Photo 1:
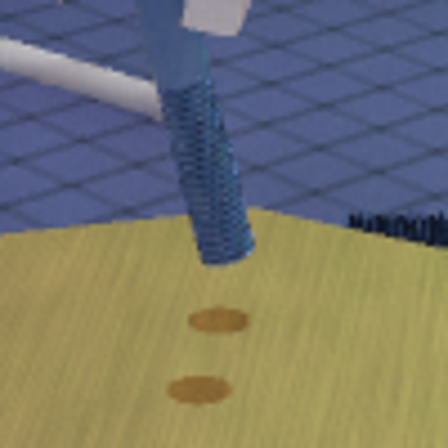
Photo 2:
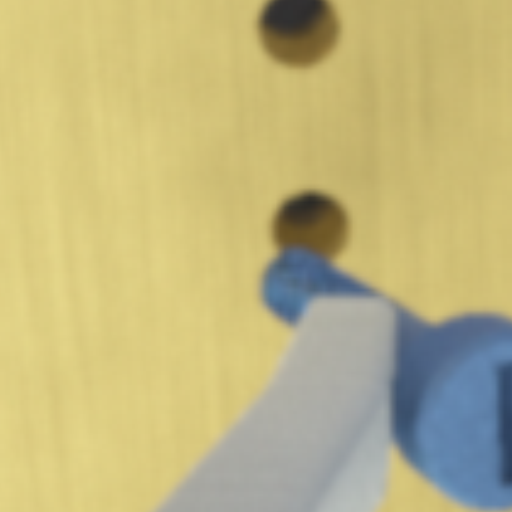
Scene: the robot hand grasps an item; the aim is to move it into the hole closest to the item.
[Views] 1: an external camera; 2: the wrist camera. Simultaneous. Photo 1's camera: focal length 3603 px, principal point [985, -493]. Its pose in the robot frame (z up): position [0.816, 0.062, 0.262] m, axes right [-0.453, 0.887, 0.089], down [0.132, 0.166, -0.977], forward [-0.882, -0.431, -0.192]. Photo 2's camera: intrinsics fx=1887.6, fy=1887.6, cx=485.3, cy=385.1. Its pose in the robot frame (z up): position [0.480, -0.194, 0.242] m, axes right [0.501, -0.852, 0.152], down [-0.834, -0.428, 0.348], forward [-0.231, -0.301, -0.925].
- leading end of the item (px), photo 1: [228, 254]
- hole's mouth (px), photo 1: [199, 389]
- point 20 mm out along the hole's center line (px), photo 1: [205, 257]
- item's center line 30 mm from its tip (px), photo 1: [178, 60]
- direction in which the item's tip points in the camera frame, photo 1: [0.17, 0.95, 0.27]
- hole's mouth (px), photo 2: [310, 229]
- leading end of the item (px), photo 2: [294, 284]
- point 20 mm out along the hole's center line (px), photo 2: [323, 281]
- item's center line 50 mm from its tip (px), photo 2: [489, 411]
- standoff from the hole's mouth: 21 mm
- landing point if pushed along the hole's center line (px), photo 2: [283, 230]
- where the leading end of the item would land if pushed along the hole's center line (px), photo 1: [221, 391]

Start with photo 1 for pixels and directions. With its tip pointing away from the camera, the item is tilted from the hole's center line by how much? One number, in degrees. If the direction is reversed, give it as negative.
+2

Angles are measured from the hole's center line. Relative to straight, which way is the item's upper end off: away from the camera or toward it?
Its upper end is off toward the camera.

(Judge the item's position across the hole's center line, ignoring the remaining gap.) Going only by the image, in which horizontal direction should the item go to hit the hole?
Leftward

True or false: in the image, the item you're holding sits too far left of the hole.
False

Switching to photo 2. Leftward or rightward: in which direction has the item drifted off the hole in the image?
Leftward

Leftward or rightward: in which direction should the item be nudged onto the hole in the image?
Rightward
